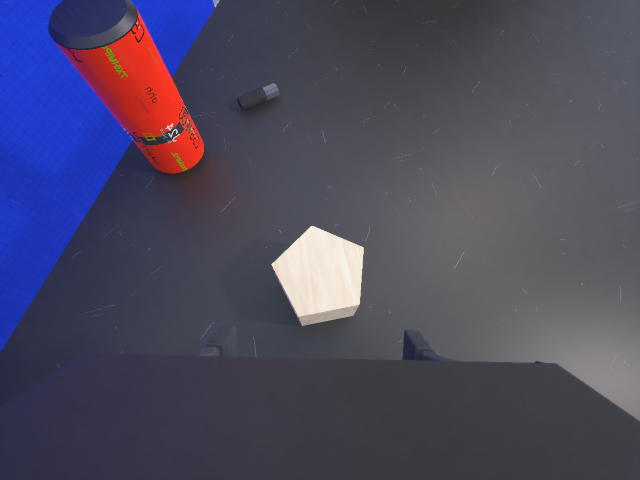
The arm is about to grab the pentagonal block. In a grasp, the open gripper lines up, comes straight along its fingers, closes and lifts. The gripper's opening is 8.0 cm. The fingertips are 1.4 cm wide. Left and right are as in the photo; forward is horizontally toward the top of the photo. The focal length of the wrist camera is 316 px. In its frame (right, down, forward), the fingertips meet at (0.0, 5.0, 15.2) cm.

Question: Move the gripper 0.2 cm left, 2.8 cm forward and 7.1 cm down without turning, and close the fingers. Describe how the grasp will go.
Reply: It's held firmly, and lifts cleanly.

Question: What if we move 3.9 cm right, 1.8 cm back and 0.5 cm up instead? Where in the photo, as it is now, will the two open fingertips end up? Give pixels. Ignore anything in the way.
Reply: (318, 383) and (498, 387)

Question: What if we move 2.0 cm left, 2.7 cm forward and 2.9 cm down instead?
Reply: (219, 300) and (352, 302)

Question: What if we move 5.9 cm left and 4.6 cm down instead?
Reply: (157, 349) and (288, 352)

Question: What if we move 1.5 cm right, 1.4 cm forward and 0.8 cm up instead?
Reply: (266, 310) and (435, 313)

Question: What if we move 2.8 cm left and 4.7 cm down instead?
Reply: (209, 349) and (339, 352)

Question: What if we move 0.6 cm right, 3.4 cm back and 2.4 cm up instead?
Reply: (227, 434) and (444, 439)

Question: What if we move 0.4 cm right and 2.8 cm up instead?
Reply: (230, 336) and (430, 340)
